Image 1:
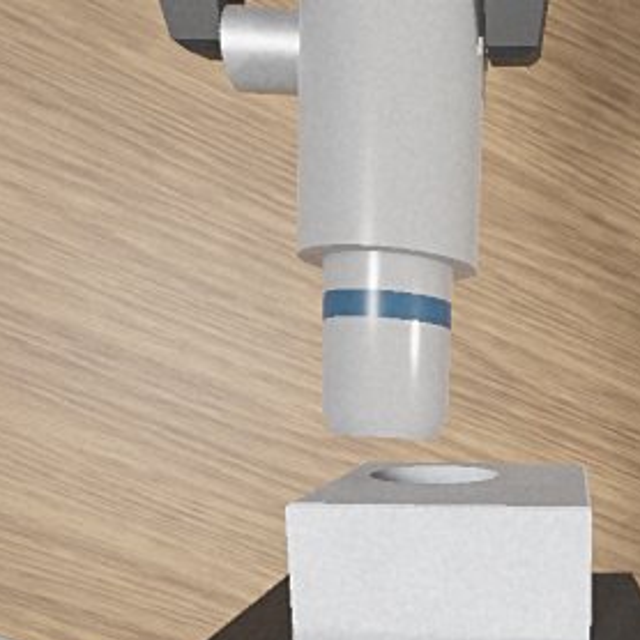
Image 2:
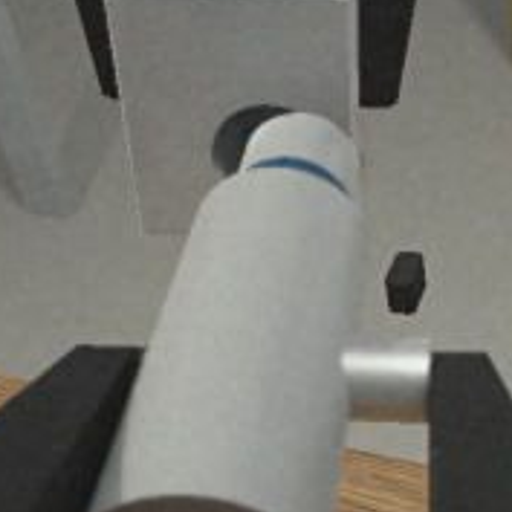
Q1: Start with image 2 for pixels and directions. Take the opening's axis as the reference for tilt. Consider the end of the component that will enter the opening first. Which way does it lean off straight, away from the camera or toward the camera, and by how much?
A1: Toward the camera, 6°
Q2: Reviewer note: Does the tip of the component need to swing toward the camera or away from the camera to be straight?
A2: The tip needs to swing 6° away from the camera.
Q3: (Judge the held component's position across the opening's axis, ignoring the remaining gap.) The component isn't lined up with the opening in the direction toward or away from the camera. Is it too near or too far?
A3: Too near
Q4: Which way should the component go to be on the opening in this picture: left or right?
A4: left
